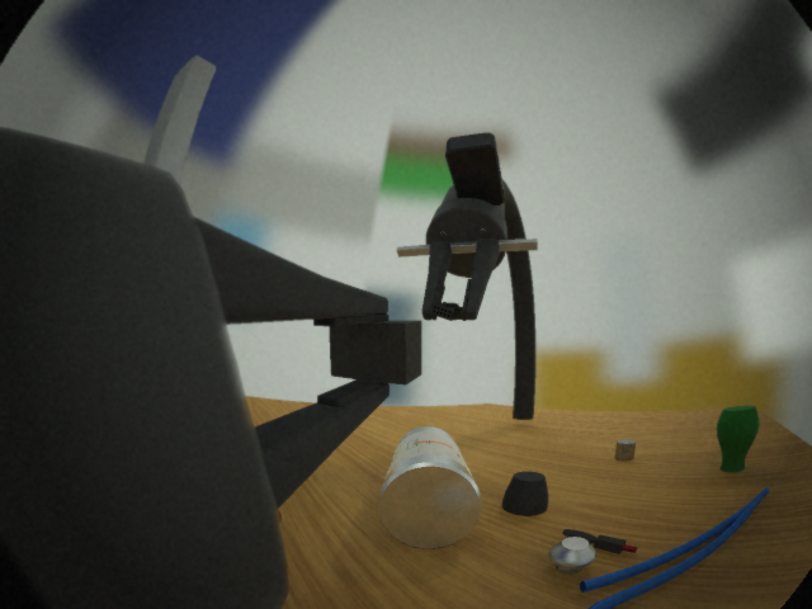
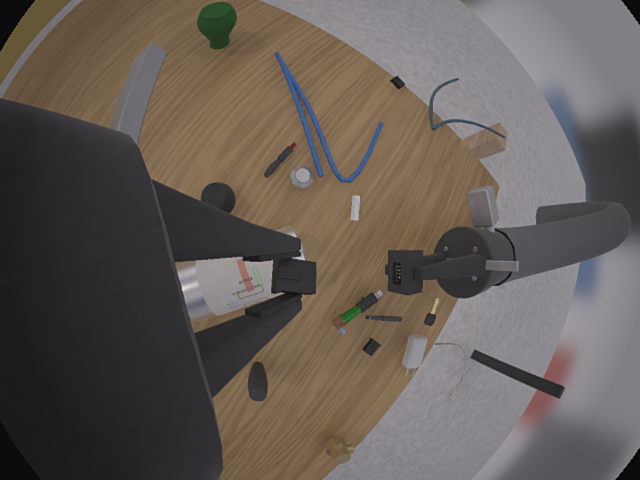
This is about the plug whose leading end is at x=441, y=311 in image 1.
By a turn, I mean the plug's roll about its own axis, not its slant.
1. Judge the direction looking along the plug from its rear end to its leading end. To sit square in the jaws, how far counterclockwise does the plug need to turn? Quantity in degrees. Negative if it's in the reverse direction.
-16

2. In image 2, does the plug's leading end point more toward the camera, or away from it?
away

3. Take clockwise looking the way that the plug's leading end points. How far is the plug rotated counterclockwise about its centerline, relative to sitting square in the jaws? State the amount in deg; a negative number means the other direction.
16

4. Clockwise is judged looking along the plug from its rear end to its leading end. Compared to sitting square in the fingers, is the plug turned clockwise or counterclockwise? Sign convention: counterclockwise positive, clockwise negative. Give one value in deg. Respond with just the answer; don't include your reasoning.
16

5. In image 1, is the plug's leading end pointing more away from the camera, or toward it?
toward
